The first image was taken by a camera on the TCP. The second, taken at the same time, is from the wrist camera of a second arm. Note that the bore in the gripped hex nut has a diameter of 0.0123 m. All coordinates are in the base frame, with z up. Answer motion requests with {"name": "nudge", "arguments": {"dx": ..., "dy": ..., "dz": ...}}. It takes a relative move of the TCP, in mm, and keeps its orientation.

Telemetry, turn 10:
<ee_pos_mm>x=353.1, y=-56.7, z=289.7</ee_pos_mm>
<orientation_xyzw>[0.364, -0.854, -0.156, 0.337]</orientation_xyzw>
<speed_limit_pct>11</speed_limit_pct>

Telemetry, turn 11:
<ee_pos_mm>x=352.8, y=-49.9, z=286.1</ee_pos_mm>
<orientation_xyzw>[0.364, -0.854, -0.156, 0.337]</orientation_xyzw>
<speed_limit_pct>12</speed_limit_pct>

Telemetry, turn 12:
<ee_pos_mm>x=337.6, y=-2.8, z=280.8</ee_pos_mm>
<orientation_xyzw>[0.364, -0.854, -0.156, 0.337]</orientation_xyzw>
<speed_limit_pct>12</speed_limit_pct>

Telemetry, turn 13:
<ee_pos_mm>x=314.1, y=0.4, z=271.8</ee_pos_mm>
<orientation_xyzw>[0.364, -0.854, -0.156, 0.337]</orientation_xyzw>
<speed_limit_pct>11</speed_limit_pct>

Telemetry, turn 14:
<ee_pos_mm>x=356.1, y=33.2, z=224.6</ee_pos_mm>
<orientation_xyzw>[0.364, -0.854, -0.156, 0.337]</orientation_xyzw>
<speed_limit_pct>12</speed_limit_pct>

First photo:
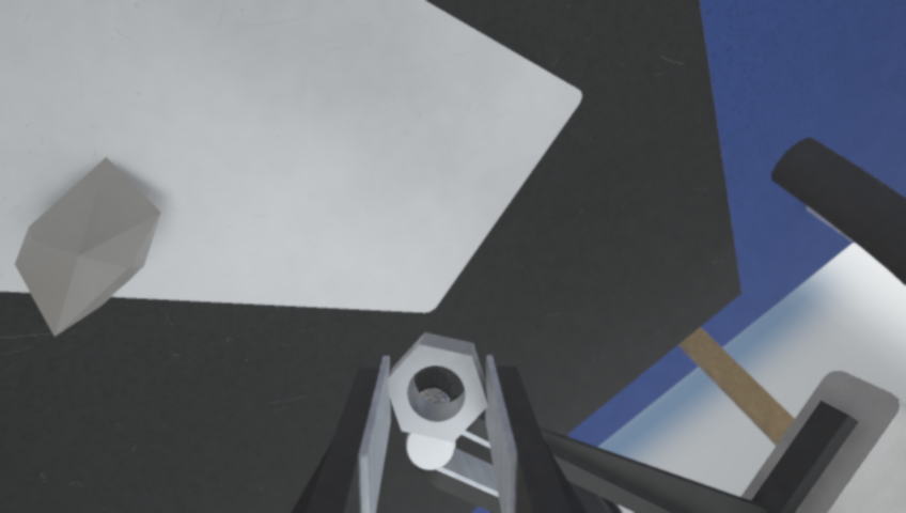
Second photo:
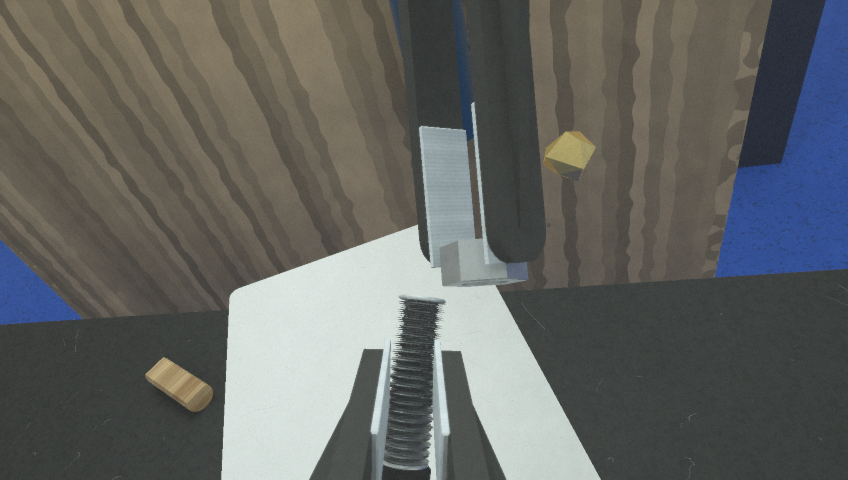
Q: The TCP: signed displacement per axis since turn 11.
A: x=3.3, y=83.1, z=-61.5
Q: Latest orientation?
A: [0.364, -0.854, -0.156, 0.337]
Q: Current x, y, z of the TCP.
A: x=356.1, y=33.2, z=224.6
